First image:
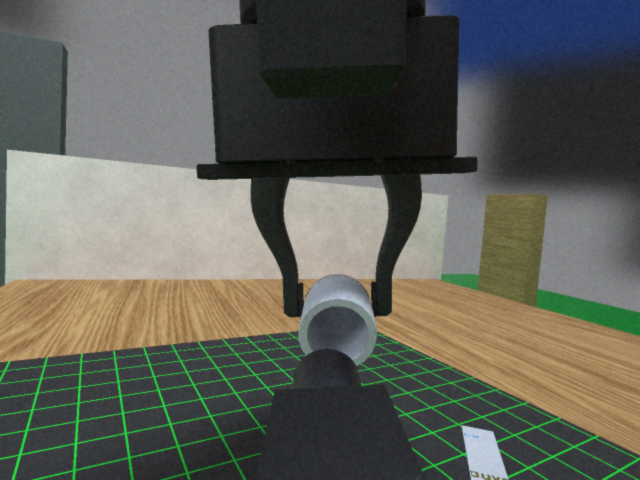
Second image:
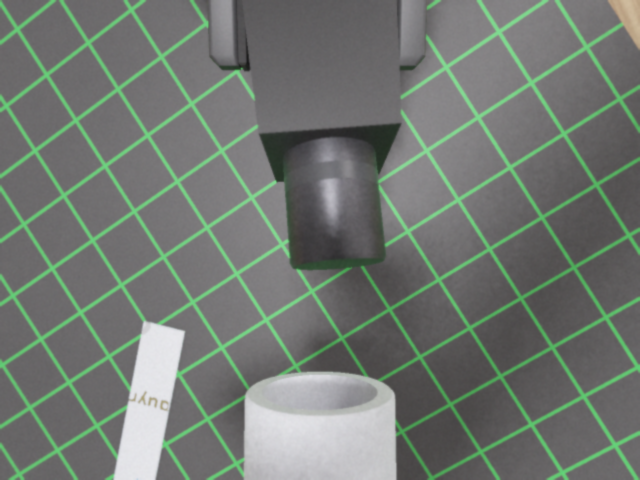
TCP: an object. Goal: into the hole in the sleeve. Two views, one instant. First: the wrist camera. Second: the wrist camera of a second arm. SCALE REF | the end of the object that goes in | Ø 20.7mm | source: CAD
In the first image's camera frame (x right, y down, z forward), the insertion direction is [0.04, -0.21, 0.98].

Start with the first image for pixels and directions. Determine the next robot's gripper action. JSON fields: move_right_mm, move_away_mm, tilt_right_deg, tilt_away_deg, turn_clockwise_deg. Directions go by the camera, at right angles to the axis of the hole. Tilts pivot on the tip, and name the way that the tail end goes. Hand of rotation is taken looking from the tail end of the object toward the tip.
{"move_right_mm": 3.8, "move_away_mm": -1.4, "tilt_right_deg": -5, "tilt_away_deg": -5, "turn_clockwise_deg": 0}
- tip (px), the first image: (325, 375)
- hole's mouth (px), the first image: (337, 335)
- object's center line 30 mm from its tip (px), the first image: (332, 452)
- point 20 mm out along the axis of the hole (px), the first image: (338, 362)
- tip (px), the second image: (338, 264)
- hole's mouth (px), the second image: (320, 389)
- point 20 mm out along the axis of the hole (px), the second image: (320, 291)
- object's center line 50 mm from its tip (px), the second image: (320, 54)
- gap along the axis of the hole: 25.7 mm
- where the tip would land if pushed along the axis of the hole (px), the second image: (338, 388)
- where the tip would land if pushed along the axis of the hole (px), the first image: (327, 338)
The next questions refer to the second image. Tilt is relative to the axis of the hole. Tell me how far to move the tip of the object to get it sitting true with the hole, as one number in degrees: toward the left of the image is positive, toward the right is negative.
5°
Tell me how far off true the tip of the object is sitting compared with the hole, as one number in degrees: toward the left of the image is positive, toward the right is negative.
-5°
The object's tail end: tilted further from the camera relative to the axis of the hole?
yes
